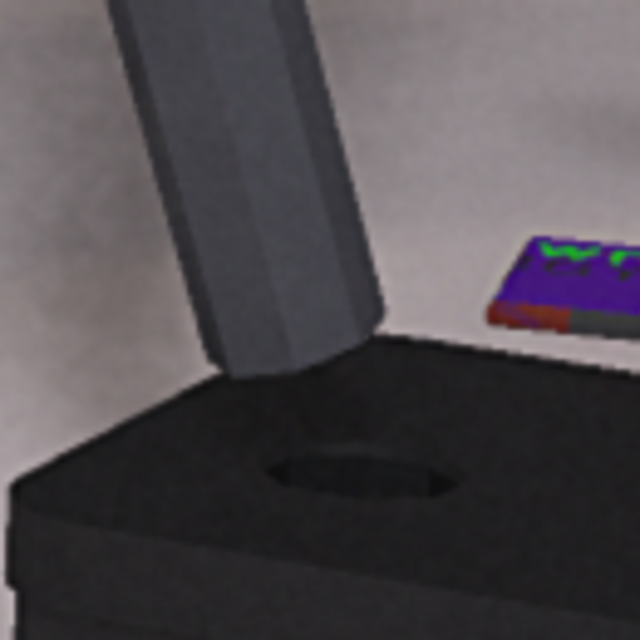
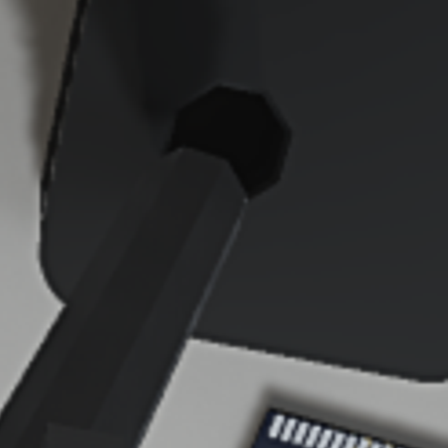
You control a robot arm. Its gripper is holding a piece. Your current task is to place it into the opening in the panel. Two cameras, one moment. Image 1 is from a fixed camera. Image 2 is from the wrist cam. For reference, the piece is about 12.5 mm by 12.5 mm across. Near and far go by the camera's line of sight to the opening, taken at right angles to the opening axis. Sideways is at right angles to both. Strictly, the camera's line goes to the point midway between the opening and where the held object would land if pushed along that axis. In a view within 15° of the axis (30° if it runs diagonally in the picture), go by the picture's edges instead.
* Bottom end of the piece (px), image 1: [298, 344]
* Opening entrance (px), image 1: [361, 470]
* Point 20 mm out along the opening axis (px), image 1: [383, 197]
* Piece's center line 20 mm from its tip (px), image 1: [227, 82]
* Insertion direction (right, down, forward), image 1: [-0.05, 0.90, 0.43]
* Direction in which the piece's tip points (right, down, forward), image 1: [0.28, 0.82, 0.49]
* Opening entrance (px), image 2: [226, 145]
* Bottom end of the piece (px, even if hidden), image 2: [193, 198]
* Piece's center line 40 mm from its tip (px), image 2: [101, 373]
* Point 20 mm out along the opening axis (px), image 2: [244, 192]
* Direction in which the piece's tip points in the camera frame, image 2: [0.30, -0.60, 0.74]
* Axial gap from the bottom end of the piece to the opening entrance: 9.7 mm
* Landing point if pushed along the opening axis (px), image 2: [186, 175]
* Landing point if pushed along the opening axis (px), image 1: [288, 475]
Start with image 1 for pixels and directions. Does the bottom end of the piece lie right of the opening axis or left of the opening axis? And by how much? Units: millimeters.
Left, 5.3 mm
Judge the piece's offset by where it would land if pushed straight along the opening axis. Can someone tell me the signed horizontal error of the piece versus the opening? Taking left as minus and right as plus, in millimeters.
-5.3 mm
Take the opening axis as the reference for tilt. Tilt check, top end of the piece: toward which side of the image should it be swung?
Right
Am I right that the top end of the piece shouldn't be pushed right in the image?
No
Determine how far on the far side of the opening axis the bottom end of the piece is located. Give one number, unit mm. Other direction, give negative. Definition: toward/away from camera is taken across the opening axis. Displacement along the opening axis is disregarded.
-2.9
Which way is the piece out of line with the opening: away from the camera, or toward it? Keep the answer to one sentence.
It is out of line toward the camera.
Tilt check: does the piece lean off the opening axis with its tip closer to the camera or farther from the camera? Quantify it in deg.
Farther, 7°
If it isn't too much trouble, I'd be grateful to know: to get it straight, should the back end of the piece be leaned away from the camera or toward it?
Away
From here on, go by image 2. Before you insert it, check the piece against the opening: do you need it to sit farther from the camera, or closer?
Closer
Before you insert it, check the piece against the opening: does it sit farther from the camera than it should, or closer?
Farther
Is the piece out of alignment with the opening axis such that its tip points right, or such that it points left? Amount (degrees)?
Right, 20°
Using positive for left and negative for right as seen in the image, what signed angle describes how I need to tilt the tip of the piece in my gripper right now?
20°
